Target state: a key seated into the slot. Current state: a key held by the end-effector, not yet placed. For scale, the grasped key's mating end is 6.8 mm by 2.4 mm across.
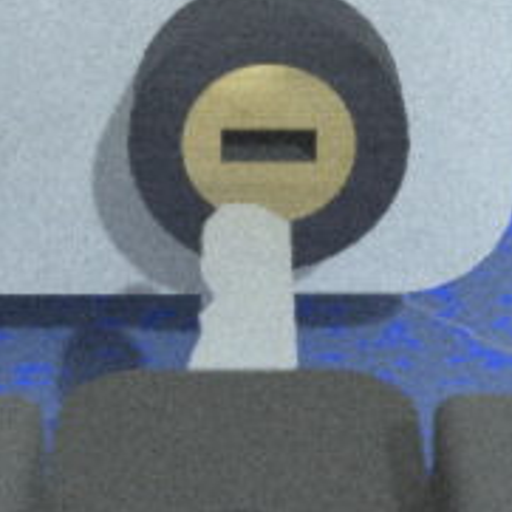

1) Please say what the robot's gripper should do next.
Shift the key 2.2 mm to the right and 0.9 mm nearer to the camera. Then slide it straight in.
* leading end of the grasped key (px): [238, 219]
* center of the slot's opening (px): [268, 145]
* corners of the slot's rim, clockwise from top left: [221, 128], [316, 128], [316, 161], [221, 162]
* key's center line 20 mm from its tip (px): [238, 368]
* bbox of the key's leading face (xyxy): [223, 203, 253, 235]
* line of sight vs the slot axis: 24 deg
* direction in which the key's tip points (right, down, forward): [-0.01, -0.33, 0.94]
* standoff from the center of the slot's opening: 10.3 mm
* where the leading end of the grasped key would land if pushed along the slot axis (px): [238, 157]
